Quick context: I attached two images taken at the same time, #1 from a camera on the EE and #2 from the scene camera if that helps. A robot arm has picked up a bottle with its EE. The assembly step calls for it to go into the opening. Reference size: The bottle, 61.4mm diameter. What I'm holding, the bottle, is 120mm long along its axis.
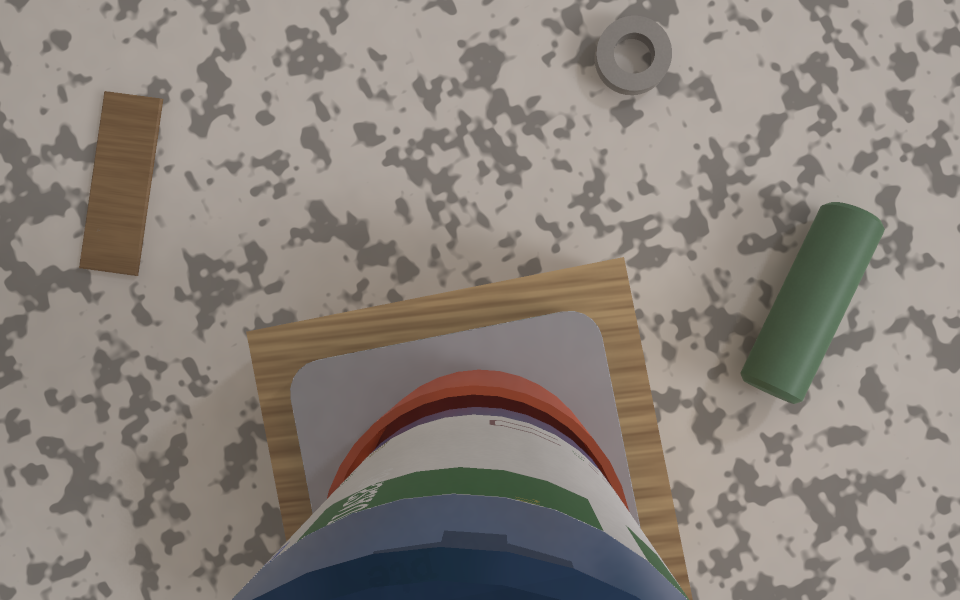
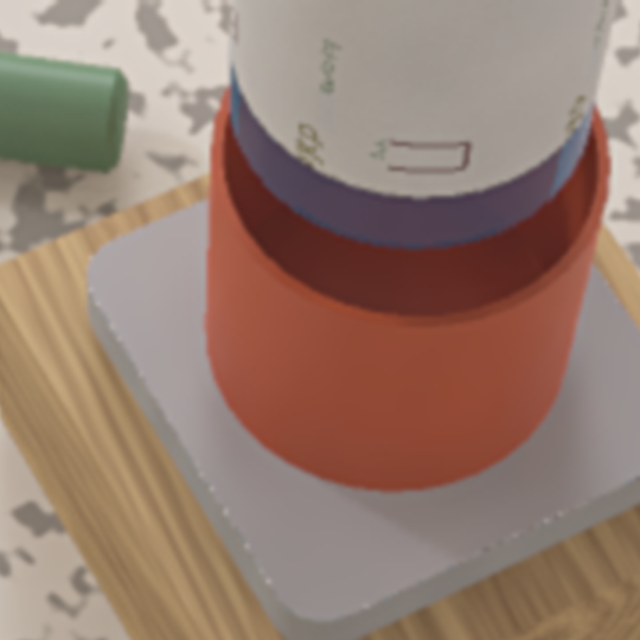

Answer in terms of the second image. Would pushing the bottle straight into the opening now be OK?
Yes. It's lined up and straight, so push it straight in.
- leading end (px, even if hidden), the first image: (478, 554)
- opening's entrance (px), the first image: (475, 541)
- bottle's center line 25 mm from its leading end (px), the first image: (475, 594)
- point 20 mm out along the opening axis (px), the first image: (473, 568)
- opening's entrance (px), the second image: (410, 156)
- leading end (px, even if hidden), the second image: (409, 103)
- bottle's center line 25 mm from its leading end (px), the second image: (421, 5)
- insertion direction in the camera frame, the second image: [-0.02, 0.39, 0.92]
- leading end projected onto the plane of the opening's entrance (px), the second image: (402, 153)
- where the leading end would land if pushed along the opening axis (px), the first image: (480, 536)

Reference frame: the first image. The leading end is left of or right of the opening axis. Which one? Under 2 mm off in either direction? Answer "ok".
ok

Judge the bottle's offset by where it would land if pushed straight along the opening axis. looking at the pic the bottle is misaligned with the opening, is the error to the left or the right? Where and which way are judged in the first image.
to the right

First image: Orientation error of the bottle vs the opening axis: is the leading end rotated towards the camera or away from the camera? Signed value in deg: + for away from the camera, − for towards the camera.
0
